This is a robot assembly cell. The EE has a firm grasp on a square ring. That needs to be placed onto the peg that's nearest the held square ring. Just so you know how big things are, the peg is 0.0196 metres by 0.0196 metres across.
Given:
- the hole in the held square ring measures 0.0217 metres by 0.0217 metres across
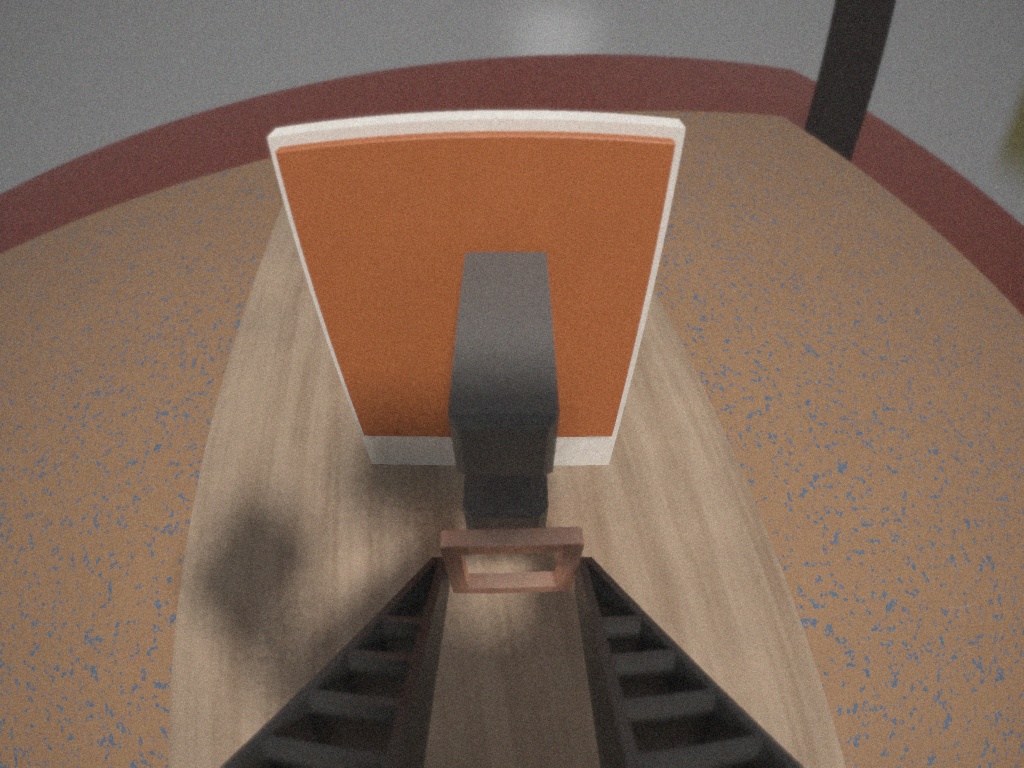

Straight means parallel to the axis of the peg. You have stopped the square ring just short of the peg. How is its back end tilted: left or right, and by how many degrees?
Right, 2°
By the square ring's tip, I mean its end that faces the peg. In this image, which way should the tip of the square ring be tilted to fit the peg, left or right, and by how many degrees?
Right, 2 degrees
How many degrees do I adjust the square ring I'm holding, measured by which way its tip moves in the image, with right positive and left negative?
2°
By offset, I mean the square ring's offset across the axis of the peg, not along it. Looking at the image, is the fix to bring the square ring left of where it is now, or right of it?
The fix is to bring it left.
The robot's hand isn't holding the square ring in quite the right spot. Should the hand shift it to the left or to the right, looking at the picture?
It should shift it to the left.
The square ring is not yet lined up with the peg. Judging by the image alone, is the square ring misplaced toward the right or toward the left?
Toward the right
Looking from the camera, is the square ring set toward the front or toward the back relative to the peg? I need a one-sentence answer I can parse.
It is set toward the front.
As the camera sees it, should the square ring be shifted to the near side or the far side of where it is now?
the far side
